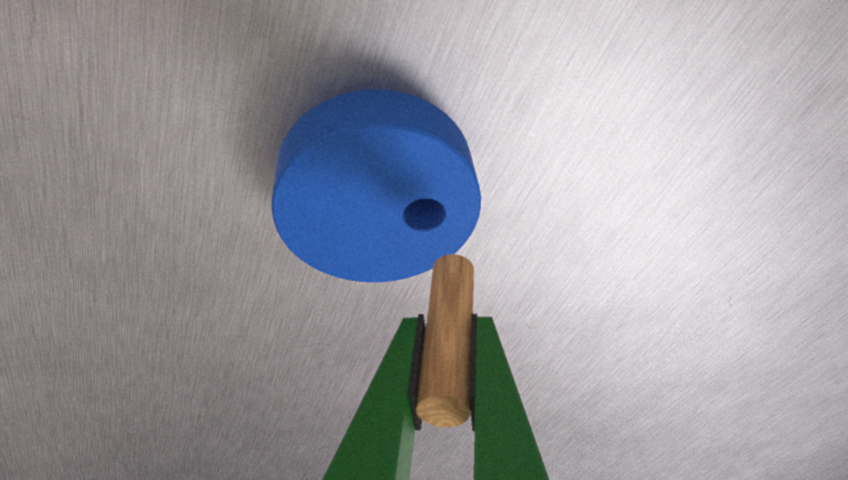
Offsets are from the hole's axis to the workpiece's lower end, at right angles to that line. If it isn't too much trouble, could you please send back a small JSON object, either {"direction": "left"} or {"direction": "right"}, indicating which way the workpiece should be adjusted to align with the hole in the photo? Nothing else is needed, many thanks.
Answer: {"direction": "left"}
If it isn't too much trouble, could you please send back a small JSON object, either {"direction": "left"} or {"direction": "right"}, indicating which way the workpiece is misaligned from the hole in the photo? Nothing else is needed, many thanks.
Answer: {"direction": "right"}
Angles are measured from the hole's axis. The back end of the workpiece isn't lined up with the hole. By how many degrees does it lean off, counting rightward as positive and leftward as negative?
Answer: -10°
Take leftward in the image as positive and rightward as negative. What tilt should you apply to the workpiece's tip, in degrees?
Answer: 10°
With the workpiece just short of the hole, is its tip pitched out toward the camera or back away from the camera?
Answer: Back away from the camera
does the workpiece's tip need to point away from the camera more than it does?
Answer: no
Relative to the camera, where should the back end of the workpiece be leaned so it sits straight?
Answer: Away from the camera
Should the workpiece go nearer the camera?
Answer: Yes
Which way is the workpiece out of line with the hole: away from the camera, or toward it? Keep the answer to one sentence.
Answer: It is out of line away from the camera.
